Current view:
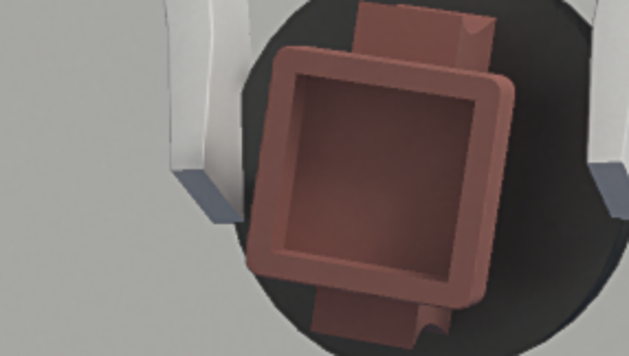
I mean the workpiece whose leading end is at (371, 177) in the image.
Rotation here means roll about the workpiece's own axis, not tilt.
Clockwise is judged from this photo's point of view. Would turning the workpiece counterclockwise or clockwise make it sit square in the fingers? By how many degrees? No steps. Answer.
Counterclockwise, 10°
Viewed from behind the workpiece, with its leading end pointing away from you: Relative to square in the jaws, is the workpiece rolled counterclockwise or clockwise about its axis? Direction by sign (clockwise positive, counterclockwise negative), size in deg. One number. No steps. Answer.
-10
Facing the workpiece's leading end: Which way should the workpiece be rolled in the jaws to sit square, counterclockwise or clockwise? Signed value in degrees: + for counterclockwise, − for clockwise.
+10
